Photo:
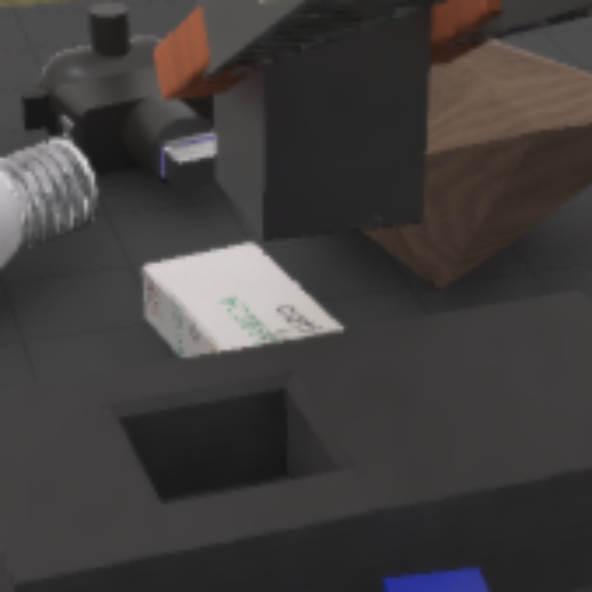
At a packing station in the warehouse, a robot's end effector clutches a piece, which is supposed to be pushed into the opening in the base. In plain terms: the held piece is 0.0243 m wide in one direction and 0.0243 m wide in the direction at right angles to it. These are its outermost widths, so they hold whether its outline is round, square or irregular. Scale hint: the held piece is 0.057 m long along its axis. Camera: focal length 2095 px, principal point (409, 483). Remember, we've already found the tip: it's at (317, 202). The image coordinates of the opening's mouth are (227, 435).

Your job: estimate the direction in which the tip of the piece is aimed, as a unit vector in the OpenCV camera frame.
[-0.04, 0.87, 0.50]
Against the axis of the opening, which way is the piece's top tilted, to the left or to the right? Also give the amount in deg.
2° right
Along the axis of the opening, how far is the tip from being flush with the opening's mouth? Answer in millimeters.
21.2 mm
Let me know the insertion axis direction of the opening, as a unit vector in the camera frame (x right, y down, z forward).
[-0.01, 0.85, 0.53]
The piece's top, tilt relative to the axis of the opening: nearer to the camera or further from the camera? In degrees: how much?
2° further
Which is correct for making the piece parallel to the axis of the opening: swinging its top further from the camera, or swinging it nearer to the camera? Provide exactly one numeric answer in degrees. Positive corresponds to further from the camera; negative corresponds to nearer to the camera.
-2
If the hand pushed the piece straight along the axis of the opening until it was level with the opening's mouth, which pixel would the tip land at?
(319, 328)
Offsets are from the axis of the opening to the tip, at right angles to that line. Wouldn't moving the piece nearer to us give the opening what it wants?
Yes
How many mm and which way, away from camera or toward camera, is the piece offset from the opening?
31.3 mm away from the camera.
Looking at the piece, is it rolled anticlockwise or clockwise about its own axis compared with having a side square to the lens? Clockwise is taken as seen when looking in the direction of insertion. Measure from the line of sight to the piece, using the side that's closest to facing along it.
anticlockwise
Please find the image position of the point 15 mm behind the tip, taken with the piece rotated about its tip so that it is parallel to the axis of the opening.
(315, 106)
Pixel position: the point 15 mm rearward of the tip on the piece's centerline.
(318, 105)
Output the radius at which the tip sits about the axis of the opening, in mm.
34.3
